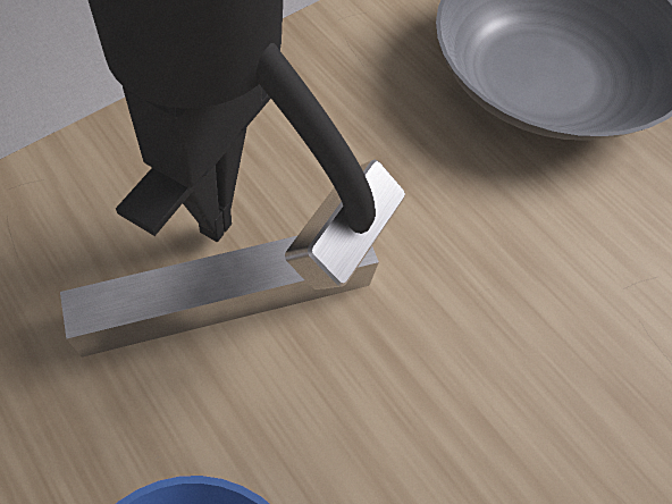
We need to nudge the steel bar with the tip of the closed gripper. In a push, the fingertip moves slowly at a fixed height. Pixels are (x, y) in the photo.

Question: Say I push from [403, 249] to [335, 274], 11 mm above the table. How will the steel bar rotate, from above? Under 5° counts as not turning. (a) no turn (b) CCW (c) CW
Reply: a
